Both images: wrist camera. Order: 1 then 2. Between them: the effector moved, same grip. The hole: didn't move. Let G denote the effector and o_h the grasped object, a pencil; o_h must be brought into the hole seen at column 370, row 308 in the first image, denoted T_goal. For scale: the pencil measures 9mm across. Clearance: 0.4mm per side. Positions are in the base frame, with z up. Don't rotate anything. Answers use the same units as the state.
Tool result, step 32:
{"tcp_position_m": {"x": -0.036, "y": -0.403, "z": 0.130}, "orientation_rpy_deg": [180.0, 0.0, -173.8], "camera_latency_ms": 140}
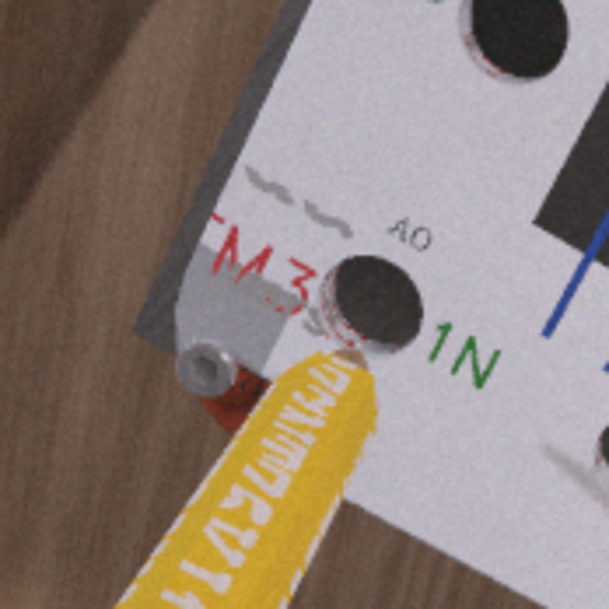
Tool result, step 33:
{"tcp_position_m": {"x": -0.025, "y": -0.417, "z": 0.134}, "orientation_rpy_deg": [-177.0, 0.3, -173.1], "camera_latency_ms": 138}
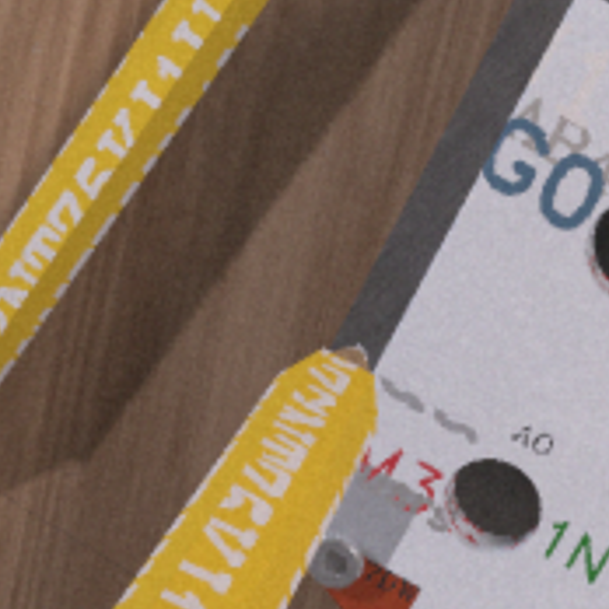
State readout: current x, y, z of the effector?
{"x": -0.025, "y": -0.417, "z": 0.134}
